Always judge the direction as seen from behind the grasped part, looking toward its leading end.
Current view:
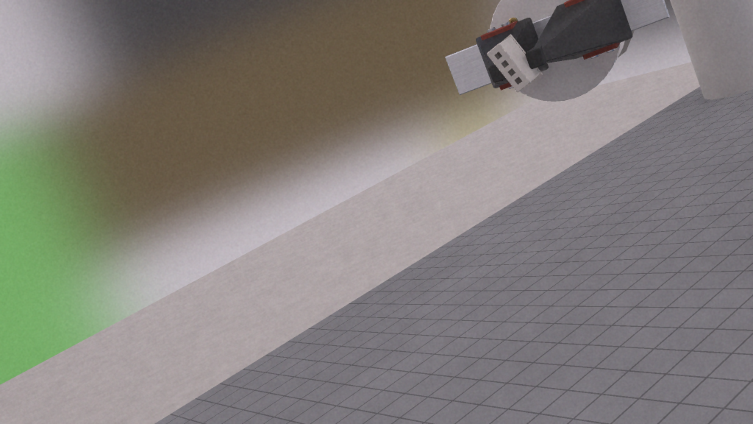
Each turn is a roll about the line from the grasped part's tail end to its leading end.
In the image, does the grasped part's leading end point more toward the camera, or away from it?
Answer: Toward

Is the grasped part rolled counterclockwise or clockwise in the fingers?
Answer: Clockwise
